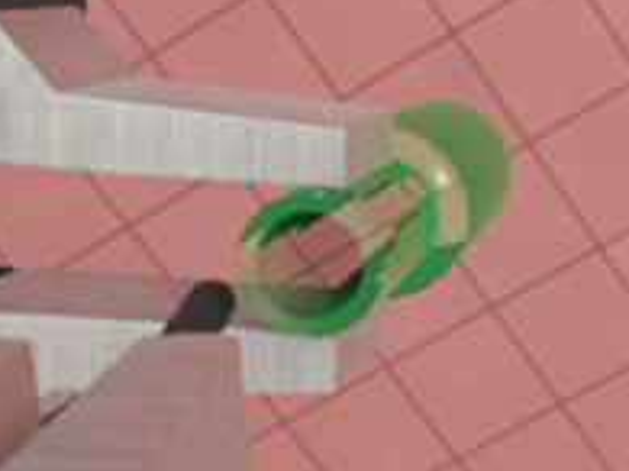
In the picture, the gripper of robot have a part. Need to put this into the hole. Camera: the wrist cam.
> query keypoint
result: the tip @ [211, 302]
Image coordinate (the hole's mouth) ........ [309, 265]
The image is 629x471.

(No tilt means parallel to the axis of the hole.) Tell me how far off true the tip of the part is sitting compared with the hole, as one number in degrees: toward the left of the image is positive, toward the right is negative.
11.4°
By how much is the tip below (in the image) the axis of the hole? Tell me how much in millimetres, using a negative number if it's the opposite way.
3.3
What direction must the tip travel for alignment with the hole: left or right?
Right
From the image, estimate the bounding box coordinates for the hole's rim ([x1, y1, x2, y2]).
[254, 211, 363, 319]
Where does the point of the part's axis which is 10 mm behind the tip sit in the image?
[197, 324]
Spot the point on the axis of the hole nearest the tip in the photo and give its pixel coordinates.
[298, 272]
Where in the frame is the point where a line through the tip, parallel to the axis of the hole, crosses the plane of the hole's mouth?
[223, 294]
